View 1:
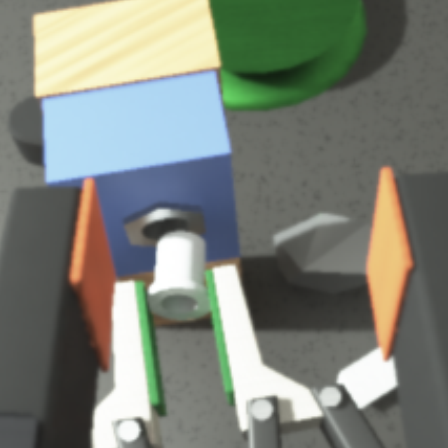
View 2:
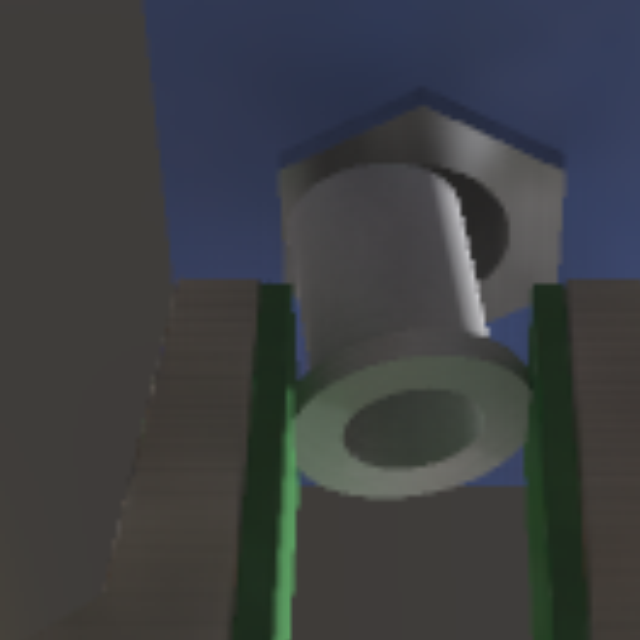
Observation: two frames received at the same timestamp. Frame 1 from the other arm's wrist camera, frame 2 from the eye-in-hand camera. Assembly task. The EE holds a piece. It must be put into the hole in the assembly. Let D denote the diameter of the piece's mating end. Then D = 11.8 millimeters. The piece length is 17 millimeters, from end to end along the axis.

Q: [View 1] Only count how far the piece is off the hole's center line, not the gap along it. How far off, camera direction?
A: 3.7 mm too far from the camera.

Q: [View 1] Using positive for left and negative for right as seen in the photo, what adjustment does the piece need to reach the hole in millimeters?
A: +3.5 mm

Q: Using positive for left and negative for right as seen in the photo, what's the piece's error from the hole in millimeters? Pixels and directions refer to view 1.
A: -3.5 mm

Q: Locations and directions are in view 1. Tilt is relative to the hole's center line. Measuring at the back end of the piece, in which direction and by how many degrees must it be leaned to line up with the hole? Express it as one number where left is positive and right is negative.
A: -10°

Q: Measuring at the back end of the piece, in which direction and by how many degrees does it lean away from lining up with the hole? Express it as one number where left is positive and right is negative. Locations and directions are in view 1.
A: +10°

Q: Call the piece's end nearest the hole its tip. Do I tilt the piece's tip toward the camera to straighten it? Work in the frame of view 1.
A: Yes.

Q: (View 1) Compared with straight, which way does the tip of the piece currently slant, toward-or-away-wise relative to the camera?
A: Away from the camera

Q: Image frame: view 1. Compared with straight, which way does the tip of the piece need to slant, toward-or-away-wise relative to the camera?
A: Toward the camera
